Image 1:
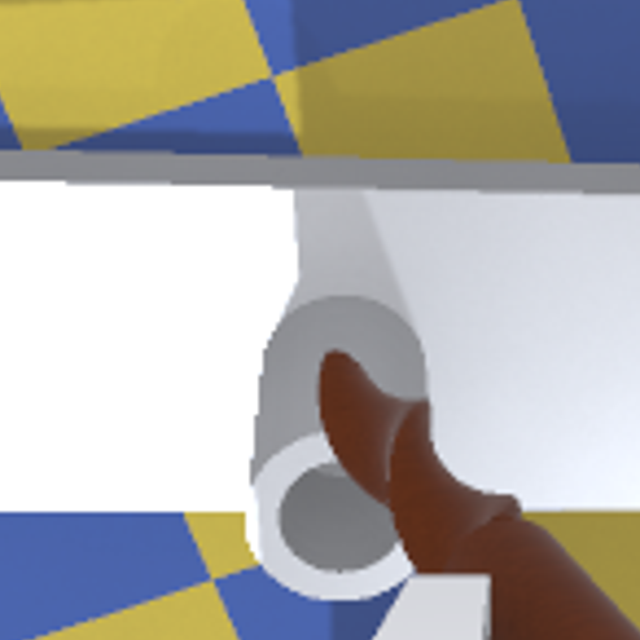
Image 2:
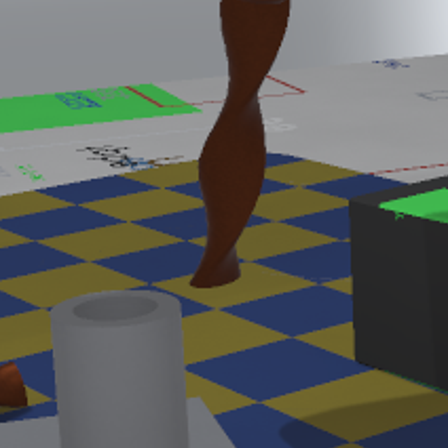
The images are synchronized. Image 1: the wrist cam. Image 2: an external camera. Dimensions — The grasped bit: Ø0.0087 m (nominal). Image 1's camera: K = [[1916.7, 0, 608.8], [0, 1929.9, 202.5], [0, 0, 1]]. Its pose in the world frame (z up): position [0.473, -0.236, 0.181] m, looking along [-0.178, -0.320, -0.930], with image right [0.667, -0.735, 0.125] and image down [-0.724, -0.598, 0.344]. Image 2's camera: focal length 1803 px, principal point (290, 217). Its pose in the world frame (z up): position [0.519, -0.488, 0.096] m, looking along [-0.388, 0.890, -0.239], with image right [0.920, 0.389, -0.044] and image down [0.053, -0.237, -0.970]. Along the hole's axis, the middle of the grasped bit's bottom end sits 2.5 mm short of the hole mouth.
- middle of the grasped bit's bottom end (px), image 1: (351, 391)
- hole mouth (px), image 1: (342, 517)
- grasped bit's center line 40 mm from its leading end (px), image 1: (500, 576)
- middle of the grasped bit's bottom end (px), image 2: (215, 278)
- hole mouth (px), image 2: (115, 308)
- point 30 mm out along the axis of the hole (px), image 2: (99, 82)
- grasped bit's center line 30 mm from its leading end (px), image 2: (246, 68)
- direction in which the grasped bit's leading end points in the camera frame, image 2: [-0.15, 0.89, 0.42]
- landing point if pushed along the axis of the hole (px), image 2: (216, 297)
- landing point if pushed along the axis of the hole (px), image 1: (351, 379)
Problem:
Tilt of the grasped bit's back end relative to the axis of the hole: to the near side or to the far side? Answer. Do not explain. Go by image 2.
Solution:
near side
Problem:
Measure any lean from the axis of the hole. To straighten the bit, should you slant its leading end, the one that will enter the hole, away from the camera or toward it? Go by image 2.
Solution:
toward
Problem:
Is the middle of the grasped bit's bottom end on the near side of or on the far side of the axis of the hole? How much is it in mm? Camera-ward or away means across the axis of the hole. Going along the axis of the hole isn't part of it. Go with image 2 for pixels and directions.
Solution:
far side, 1.9 mm
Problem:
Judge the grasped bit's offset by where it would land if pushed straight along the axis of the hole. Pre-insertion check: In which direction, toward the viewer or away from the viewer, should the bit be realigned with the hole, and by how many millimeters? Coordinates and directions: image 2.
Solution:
Toward the viewer, 1.9 mm
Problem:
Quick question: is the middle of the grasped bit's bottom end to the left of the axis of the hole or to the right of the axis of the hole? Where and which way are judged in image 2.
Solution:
right
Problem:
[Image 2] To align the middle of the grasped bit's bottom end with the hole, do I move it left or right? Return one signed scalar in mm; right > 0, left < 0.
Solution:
-13.3
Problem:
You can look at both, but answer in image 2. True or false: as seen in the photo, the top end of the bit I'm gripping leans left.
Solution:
False
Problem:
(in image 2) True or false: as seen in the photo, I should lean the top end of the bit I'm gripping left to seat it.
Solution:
True
